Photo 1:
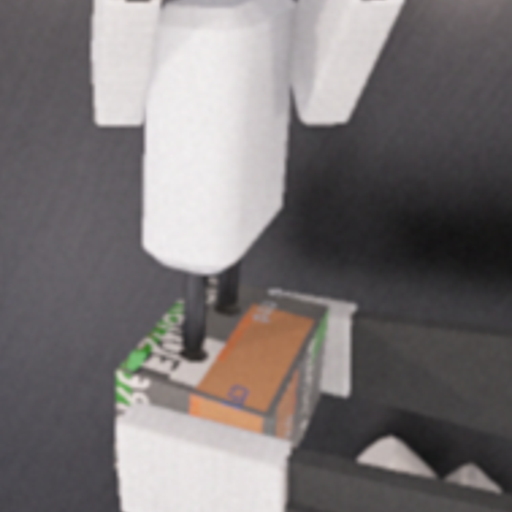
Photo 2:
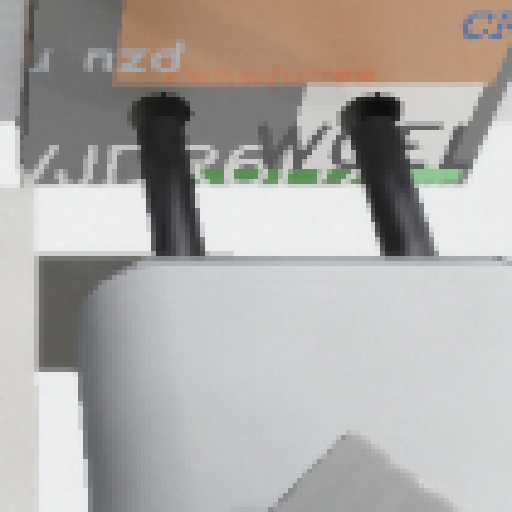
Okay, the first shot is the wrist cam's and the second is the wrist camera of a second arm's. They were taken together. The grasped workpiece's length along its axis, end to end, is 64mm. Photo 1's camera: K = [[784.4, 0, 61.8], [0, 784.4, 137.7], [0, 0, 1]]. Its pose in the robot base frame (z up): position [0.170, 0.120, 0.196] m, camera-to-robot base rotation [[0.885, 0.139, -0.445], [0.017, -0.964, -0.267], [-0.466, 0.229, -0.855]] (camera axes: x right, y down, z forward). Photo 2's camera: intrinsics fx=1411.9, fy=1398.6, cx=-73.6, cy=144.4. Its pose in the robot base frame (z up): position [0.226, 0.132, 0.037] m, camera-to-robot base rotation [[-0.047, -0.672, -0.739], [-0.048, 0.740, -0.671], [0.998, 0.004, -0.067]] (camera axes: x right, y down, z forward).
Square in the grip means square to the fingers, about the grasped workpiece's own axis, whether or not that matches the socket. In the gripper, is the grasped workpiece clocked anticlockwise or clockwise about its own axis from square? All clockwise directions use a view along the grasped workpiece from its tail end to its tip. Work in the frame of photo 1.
clockwise

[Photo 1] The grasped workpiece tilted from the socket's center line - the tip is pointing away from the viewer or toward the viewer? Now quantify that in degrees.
0°

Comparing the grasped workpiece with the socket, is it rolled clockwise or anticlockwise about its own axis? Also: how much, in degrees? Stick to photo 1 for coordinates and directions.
0°
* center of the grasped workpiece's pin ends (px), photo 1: (210, 323)
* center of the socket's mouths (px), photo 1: (211, 330)
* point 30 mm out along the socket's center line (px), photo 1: (220, 188)
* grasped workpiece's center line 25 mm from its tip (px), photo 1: (217, 206)
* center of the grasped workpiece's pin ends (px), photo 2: (266, 128)
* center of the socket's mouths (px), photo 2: (264, 114)
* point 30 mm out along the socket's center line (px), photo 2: (328, 399)
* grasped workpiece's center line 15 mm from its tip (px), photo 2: (296, 261)
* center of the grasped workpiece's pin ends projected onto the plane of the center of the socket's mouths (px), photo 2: (263, 116)
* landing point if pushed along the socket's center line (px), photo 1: (210, 330)

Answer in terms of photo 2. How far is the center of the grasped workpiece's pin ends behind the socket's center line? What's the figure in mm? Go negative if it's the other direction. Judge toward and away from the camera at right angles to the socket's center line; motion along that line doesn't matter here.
0.2

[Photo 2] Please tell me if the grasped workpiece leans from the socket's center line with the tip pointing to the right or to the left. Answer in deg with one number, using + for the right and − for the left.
0
